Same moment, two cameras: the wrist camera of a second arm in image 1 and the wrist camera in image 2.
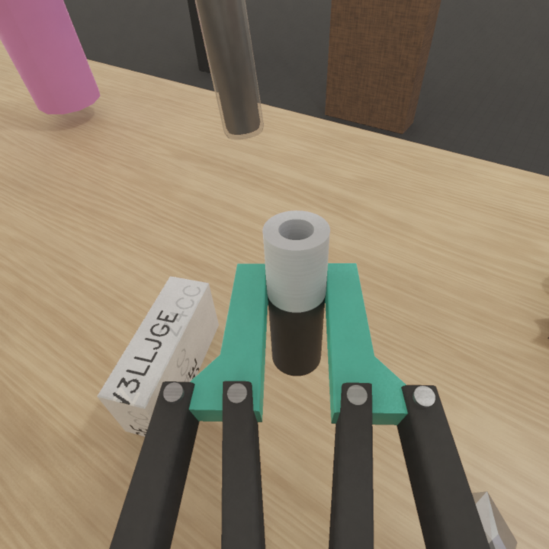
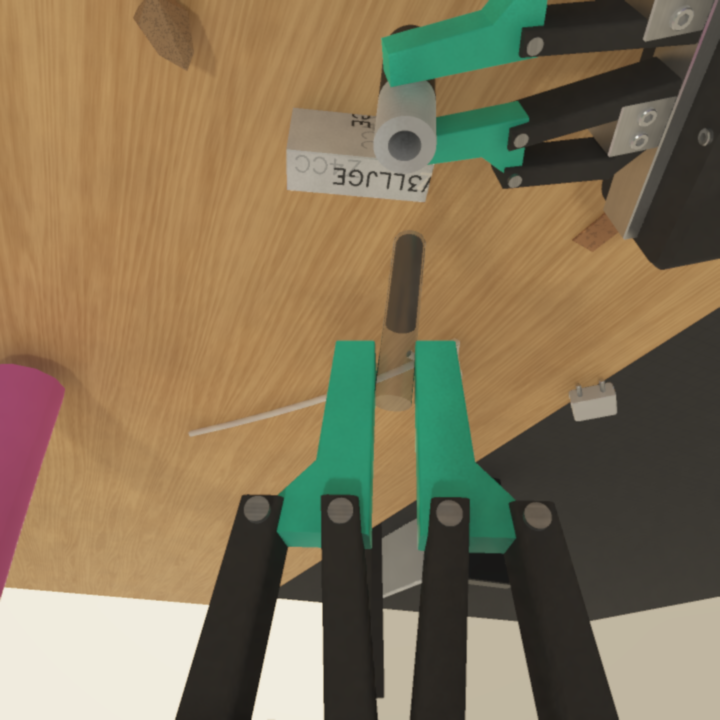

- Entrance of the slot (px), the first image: (296, 229)
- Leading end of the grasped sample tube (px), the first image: (244, 132)
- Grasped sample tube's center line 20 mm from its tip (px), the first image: (224, 21)
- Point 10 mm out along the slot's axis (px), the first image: (296, 195)
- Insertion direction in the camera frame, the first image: [0.04, 0.74, 0.68]
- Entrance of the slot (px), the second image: (404, 146)
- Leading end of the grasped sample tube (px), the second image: (409, 240)
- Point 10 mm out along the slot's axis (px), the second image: (403, 167)
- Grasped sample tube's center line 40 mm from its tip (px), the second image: (395, 373)
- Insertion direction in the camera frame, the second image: [0.08, -0.82, 0.57]
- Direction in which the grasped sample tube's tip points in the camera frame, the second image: [0.13, -0.87, 0.48]
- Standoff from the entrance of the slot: 26.3 mm
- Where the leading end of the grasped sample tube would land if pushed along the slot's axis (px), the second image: (412, 179)
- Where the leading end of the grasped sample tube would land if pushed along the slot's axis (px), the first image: (254, 233)
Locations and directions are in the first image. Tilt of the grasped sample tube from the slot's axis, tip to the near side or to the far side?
Near side
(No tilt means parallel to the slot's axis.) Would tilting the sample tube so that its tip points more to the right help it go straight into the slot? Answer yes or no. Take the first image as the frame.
no
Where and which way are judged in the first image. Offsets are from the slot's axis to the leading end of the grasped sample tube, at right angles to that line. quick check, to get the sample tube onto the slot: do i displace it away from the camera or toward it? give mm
away from the camera, 0.9 mm
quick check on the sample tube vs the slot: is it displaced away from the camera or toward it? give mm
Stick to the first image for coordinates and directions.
toward the camera, 0.9 mm
